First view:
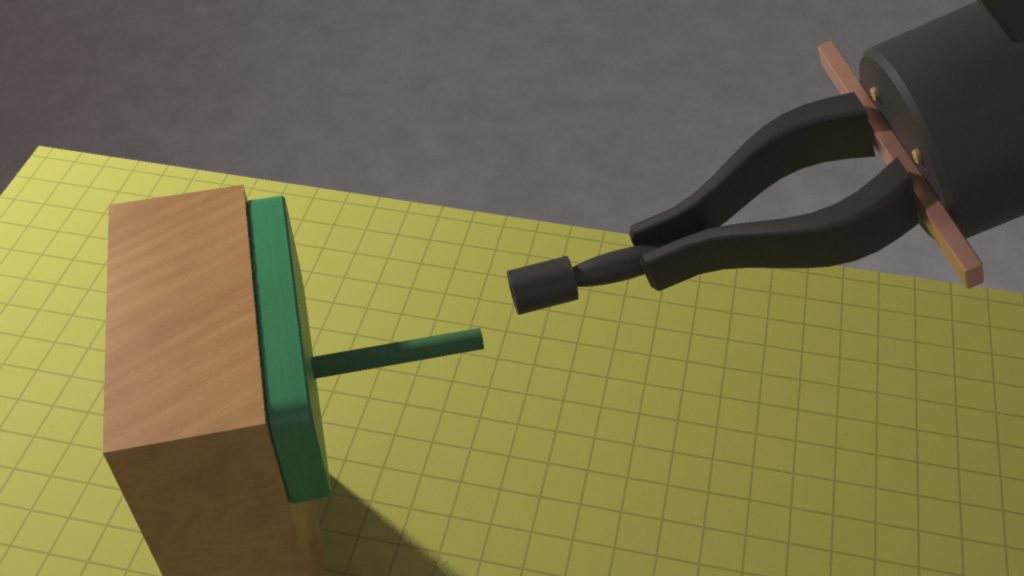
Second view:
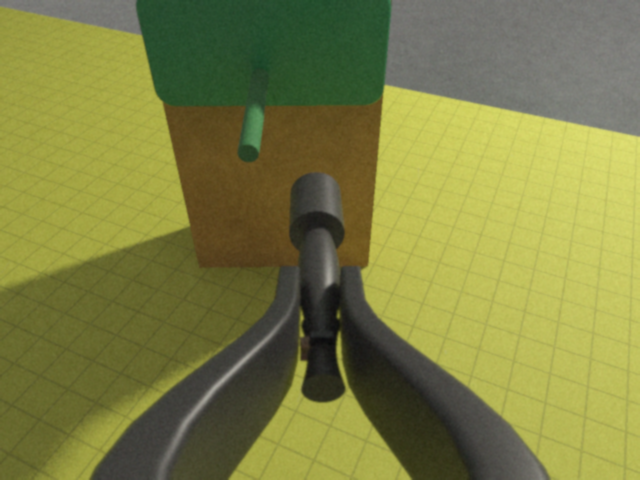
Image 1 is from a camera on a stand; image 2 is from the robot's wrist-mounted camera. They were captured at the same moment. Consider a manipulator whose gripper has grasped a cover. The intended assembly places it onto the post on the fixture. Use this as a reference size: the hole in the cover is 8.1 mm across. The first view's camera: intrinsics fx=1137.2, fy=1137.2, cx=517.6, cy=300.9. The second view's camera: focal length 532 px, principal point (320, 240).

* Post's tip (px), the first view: (481, 338)
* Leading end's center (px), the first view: (512, 293)
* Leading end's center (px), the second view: (315, 193)
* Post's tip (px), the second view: (248, 153)
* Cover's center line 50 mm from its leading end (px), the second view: (319, 298)
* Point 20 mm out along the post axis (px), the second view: (242, 189)
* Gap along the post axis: 15.7 mm
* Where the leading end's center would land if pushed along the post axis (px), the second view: (315, 166)
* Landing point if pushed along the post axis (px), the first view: (469, 300)
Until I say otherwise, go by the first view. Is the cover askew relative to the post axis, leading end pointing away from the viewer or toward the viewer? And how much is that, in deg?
Away, 4°
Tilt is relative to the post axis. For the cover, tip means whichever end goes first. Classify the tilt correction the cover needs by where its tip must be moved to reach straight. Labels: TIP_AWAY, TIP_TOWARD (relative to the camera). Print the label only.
TIP_TOWARD
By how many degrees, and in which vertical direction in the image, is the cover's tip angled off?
5° down
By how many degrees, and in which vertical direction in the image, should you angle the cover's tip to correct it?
5° up
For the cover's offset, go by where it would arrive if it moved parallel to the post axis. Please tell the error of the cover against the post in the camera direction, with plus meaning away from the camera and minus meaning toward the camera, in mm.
+19.0 mm
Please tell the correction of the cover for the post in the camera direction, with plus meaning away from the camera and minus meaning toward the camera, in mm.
-19.0 mm
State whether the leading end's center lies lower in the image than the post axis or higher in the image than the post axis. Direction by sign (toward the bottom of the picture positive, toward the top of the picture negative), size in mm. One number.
-13.9
